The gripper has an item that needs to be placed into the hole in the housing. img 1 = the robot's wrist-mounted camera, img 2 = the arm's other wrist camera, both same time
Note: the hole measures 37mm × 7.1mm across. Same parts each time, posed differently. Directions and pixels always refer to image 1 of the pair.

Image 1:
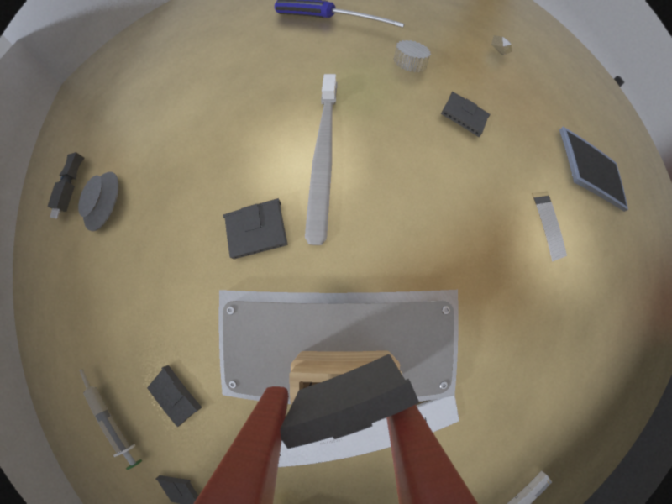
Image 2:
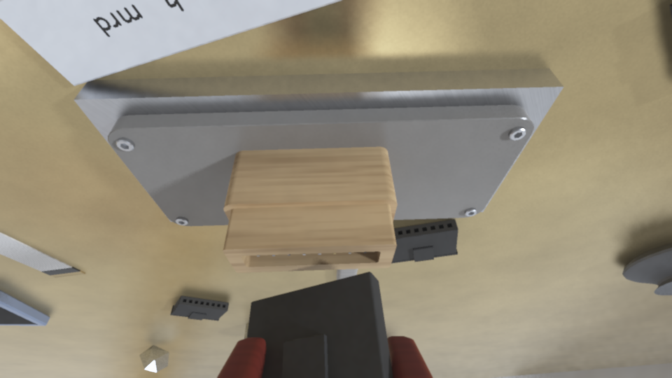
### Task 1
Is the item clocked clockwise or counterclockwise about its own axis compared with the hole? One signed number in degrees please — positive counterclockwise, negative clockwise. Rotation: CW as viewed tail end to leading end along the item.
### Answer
+24

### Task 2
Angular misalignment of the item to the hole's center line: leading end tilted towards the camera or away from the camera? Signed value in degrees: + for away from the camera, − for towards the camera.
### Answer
-3

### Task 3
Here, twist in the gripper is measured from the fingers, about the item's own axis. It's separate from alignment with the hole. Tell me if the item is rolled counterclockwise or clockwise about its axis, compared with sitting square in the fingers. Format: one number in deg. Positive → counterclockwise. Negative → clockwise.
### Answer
+24

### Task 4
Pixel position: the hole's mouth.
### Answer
(345, 390)

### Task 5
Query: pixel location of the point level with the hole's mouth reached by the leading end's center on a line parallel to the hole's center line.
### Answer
(346, 375)

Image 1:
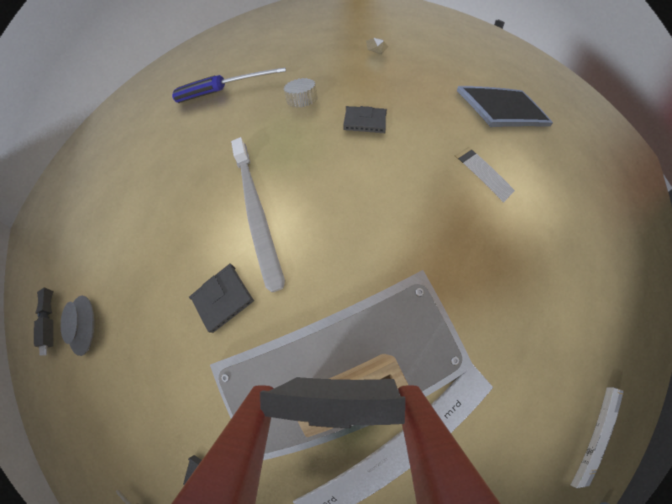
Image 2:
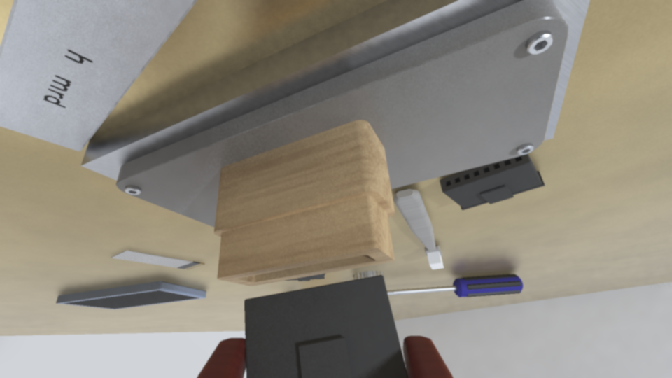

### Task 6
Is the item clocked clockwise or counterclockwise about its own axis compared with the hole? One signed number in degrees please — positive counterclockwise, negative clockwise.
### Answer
-25

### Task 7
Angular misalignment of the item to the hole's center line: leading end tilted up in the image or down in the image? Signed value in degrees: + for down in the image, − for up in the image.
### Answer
-3

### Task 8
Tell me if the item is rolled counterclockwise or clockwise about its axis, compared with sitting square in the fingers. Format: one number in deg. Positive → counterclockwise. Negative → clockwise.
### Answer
0

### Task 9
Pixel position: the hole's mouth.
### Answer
(350, 402)

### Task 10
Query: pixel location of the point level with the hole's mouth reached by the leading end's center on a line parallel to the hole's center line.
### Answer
(344, 386)

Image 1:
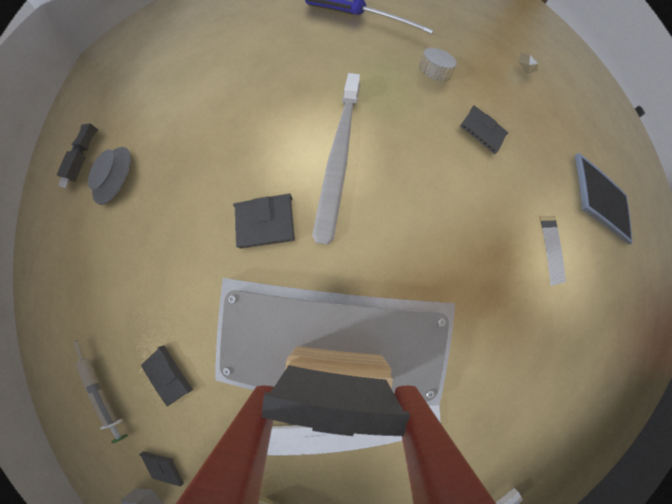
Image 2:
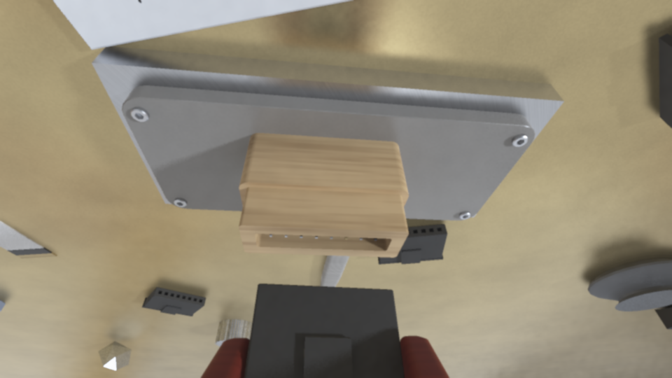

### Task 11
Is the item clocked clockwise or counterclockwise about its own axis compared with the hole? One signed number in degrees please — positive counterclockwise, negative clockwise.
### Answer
-3

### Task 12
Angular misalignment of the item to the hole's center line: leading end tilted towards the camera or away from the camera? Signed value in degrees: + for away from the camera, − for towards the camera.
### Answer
-1

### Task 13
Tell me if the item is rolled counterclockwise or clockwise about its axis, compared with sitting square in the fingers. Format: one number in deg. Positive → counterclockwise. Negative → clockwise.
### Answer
-9

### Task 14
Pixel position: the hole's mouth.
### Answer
(337, 390)

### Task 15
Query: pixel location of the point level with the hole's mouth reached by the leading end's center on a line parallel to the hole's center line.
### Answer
(336, 372)
